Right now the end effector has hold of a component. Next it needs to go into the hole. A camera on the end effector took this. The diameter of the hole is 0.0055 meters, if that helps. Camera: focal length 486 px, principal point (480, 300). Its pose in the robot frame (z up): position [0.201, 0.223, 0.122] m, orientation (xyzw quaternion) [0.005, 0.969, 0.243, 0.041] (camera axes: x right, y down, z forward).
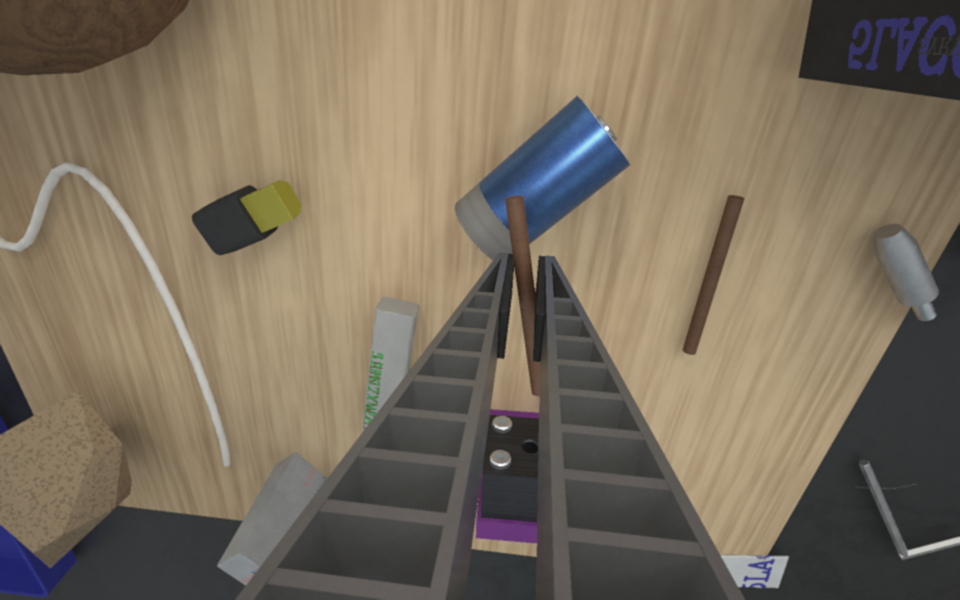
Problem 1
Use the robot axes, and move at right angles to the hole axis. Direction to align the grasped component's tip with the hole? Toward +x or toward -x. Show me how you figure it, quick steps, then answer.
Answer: Move to the right ≈ -1.1 mm, along [-0.99, 0.06, 0.09]
Move further from the camera ≈ 1.5 mm, along [-0.09, 0.01, -1.00]
x: -1.1 × -0.99 + 1.5 × -0.09 = 1.0 mm
=> +x
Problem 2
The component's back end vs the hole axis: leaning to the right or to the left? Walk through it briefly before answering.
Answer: Tip at (539, 391)
50 mm back along its center line: (519, 238)
If it were straight, that would be at (555, 244)
The difference has a component of 36.7 px to the left
At about 3.67 px/mm, that's 36.7 / 3.67 = 10.0 mm
Its back end leans asin(10.0 / 50) = 12° that way, so its tip points to the right
=> left
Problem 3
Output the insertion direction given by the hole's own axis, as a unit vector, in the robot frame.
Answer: [0.06, 1.00, 0.00]
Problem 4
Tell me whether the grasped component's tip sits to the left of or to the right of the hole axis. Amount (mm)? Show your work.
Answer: Tip at (539, 391), hole at (530, 446)
Gap along the axis ≈ 25.2 mm
Pushed straight in, it lands at (533, 450)
Its miss has a component of 3.3 px to the right
Scale that way ≈ 2.95 px/mm
Offset = 3.3 / 2.95 = 1.1 mm
=> right, 1.1 mm
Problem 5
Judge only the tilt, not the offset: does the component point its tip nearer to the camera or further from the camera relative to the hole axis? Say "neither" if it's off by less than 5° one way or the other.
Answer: nearer
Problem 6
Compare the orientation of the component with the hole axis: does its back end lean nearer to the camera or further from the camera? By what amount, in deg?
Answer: further, 6°
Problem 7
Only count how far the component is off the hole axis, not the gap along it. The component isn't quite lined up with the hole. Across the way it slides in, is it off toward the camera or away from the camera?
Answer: toward
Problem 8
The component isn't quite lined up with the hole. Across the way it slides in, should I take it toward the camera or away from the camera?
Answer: away
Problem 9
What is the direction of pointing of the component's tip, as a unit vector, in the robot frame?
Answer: [-0.14, 0.98, 0.12]
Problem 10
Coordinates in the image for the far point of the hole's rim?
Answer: (531, 440)
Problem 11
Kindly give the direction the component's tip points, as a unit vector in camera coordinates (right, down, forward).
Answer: [0.16, 0.93, 0.35]
